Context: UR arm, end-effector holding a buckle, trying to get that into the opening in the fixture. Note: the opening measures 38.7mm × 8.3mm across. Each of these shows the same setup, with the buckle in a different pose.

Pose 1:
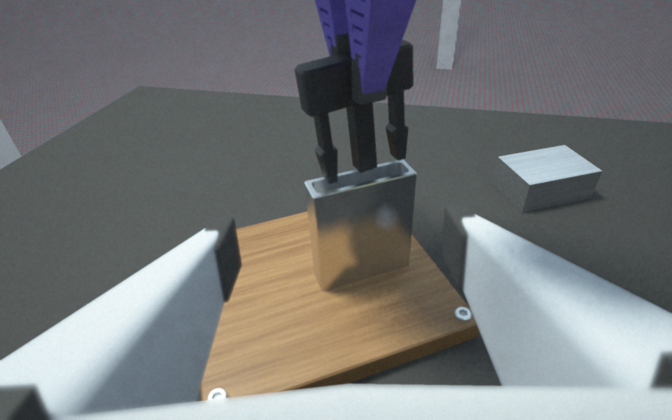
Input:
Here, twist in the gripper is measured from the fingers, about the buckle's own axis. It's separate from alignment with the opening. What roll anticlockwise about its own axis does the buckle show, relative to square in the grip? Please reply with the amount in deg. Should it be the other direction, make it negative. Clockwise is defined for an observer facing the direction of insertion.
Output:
0
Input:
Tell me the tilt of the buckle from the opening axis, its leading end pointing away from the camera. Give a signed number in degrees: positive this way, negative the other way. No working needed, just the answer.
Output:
0
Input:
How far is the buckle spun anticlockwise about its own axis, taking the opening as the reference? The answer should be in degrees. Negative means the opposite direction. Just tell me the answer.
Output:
+4
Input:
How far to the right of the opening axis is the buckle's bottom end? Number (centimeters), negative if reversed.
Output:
+0.2
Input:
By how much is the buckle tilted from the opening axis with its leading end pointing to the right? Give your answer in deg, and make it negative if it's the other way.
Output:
+4
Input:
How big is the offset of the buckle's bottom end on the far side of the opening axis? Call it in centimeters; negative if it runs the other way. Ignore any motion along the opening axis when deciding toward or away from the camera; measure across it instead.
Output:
+0.5
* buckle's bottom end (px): [365, 167]
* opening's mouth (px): [360, 176]
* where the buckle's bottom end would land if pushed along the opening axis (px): [365, 170]
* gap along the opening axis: 0.1 cm

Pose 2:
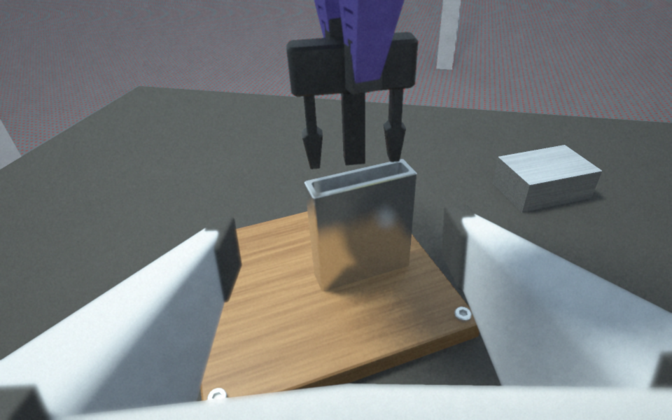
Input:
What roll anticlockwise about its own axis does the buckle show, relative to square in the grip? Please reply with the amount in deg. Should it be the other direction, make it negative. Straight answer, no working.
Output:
-14
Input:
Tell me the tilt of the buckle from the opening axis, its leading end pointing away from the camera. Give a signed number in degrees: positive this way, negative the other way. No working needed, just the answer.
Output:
0
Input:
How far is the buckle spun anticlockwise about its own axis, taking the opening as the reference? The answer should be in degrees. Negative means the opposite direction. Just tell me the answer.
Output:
-14
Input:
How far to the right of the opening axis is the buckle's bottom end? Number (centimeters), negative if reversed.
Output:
-0.2
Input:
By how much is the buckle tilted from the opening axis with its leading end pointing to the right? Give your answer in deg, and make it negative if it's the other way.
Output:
0
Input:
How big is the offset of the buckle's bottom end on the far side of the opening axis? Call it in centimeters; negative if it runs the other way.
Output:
0.0
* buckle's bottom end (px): [354, 160]
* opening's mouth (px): [360, 176]
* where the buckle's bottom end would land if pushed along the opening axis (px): [354, 177]
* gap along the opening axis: 0.7 cm
